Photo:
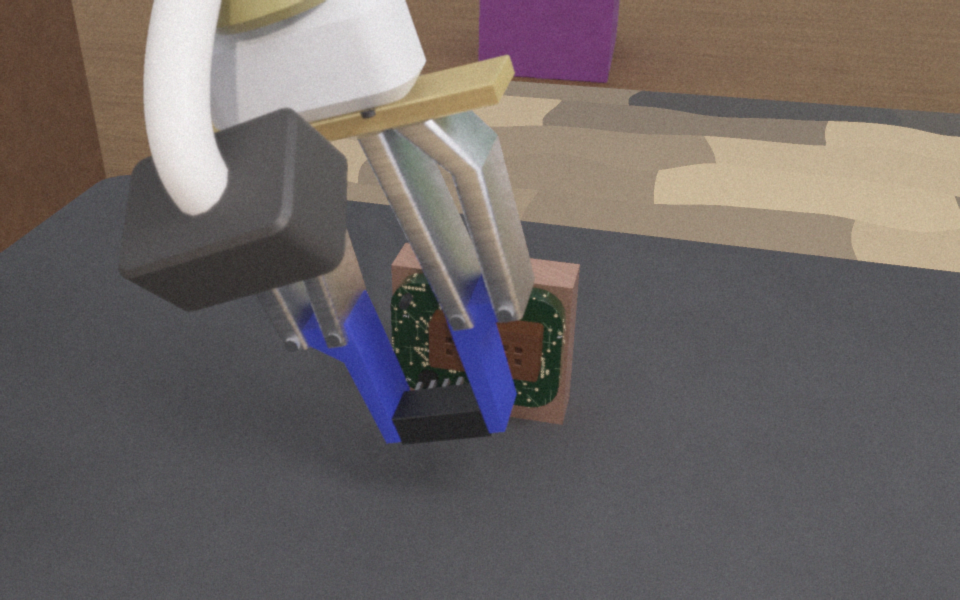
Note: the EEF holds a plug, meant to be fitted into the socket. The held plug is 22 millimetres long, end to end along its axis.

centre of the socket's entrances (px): [483, 351]
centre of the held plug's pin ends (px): [456, 385]
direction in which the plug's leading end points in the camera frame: [0.22, -0.55, 0.81]
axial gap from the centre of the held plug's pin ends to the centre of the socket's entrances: 20 mm
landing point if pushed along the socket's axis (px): [470, 353]

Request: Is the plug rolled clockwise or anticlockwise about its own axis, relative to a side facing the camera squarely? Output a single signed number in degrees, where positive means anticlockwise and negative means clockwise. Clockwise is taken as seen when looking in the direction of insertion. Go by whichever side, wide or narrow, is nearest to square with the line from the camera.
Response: 35

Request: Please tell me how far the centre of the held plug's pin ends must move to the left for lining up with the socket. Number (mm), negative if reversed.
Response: -4

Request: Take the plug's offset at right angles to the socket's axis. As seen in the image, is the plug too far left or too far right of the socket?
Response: Too far left

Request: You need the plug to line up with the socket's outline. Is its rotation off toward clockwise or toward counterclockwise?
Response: It's off toward counterclockwise.

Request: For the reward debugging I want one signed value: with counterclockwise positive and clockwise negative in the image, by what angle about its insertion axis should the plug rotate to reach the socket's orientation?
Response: -18°

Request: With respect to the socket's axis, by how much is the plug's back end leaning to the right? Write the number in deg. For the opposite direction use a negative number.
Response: 1

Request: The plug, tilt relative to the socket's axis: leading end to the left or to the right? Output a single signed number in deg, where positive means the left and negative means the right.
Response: 1

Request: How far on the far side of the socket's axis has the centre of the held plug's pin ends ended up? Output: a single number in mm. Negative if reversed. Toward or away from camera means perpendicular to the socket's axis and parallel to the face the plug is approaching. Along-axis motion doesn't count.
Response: 3

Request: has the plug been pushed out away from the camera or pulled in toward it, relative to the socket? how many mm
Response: pushed out away from the camera, 3 mm

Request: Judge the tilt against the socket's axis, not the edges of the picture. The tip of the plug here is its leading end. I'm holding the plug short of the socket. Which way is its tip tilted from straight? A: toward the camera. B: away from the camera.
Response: A

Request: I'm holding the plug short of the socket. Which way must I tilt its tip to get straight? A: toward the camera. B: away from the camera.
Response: B
